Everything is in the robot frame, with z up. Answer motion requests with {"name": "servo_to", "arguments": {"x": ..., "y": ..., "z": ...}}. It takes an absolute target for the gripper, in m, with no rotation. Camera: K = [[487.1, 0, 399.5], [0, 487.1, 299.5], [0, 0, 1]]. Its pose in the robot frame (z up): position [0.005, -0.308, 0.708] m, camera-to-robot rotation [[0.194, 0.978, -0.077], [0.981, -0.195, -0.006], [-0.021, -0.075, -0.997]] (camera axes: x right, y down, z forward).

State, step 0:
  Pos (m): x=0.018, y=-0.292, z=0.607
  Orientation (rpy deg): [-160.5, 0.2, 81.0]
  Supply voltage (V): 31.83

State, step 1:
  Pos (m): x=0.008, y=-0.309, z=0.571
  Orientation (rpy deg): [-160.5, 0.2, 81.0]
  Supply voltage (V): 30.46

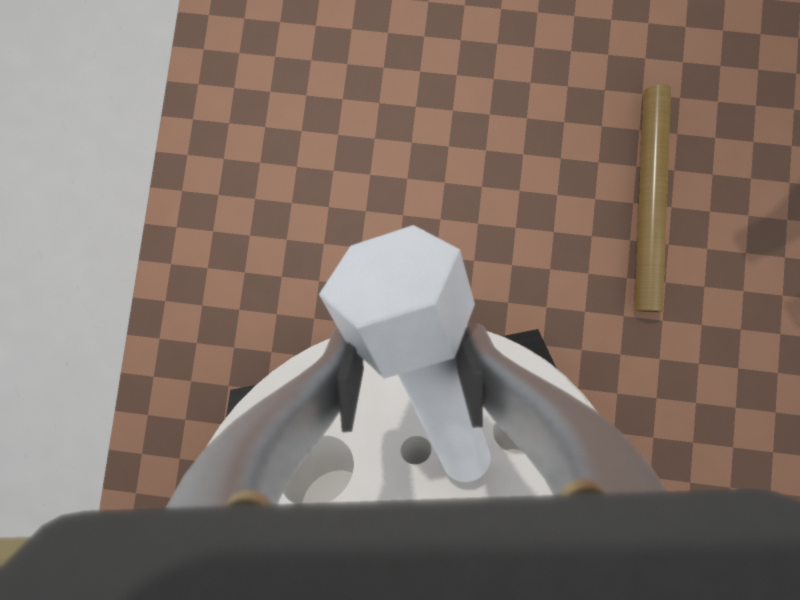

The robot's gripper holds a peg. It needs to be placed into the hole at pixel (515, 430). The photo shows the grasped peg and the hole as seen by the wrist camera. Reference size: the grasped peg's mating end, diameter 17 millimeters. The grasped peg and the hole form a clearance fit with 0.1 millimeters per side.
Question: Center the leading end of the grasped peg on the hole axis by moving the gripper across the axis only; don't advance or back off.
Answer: {"name": "servo_to", "arguments": {"x": -0.001, "y": -0.287, "z": 0.562}}

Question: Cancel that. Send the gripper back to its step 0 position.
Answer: {"name": "servo_to", "arguments": {"x": 0.018, "y": -0.292, "z": 0.607}}
